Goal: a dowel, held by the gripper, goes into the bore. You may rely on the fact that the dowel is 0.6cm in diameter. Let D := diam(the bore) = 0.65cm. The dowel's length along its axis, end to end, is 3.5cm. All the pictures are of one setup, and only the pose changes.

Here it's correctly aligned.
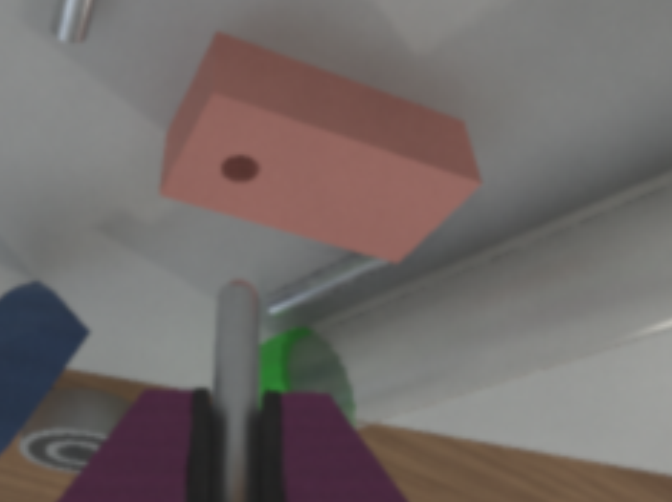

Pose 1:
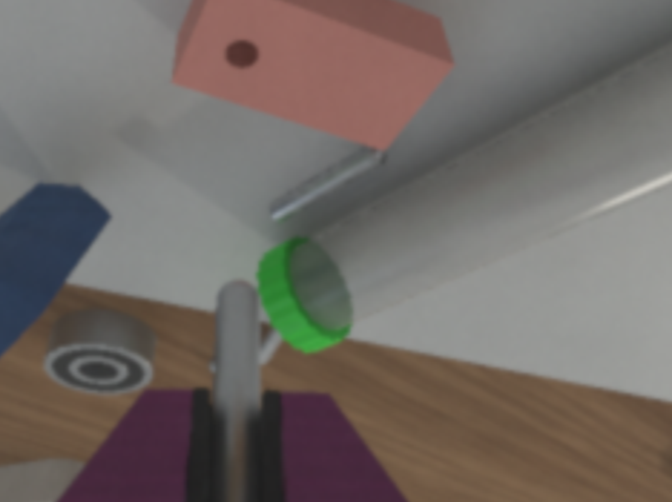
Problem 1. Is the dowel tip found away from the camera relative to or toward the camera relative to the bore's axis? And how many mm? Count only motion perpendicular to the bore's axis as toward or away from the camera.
away, 2.1 mm

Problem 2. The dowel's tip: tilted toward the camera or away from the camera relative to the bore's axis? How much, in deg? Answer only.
0°

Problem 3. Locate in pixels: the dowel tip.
(238, 283)

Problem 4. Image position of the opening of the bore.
(242, 54)

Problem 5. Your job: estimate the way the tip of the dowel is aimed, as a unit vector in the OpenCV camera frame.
[0.02, -0.76, 0.65]
